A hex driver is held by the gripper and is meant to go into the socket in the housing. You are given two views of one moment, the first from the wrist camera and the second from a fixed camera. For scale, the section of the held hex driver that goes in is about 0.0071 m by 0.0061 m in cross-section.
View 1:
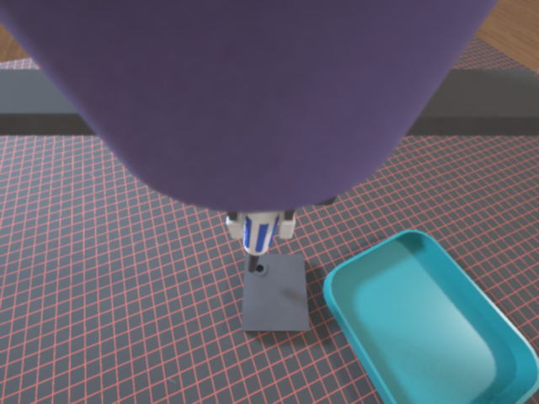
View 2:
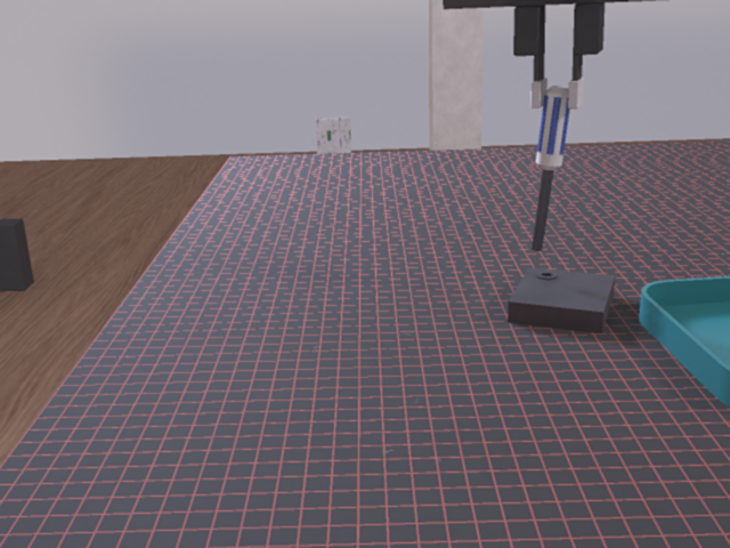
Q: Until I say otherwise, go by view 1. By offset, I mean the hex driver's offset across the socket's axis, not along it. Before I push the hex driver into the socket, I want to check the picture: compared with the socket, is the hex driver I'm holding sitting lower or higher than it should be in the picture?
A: lower
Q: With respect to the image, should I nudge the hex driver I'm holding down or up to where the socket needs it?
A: up
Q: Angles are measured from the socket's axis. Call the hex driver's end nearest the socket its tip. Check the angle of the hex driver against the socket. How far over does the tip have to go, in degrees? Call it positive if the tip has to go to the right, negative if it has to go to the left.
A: +5°
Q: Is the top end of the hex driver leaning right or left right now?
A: Right
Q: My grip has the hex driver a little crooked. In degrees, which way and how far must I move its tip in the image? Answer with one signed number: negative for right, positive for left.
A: -5°
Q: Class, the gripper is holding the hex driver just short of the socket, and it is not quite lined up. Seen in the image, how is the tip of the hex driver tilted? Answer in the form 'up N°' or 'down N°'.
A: down 2°
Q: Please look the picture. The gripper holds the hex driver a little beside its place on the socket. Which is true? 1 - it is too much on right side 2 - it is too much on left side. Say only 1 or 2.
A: 2
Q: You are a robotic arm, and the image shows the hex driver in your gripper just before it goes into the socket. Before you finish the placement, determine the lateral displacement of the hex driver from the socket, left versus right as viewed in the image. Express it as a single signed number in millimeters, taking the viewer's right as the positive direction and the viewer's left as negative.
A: -6 mm
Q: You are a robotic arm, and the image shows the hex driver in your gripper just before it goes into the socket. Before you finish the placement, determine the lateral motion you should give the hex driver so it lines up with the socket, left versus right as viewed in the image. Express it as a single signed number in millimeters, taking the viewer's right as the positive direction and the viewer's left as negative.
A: +6 mm
